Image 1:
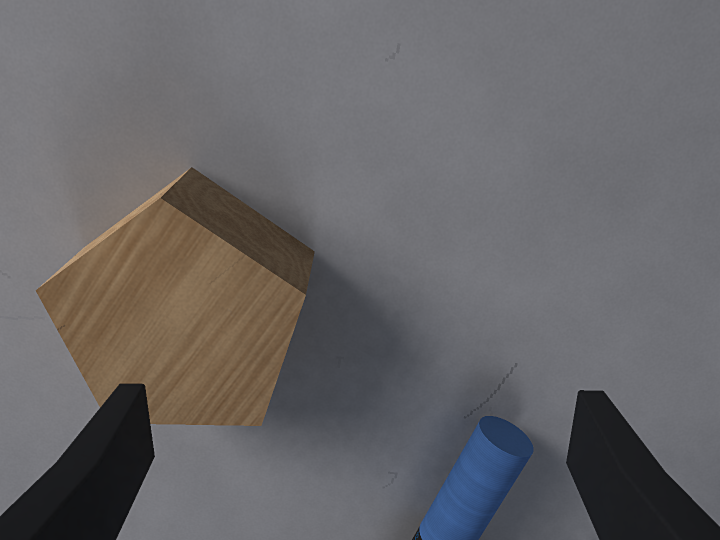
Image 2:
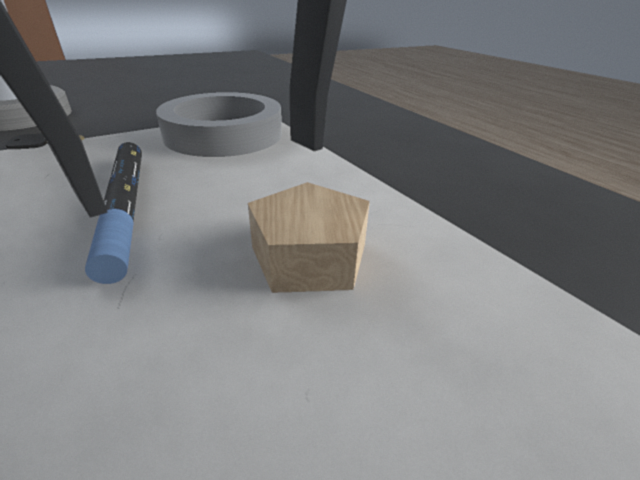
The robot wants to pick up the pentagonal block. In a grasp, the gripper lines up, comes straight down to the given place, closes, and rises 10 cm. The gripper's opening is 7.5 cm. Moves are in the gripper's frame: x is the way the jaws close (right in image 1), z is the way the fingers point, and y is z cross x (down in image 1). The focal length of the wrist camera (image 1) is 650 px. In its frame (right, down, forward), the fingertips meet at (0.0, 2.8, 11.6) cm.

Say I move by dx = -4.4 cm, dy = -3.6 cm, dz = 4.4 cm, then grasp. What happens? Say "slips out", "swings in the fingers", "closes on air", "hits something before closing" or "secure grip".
slips out

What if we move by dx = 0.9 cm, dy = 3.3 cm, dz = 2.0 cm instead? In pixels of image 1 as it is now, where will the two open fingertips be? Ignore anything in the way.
(235, 492) and (568, 497)

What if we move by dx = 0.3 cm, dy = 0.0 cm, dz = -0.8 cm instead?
(154, 452) and (606, 459)
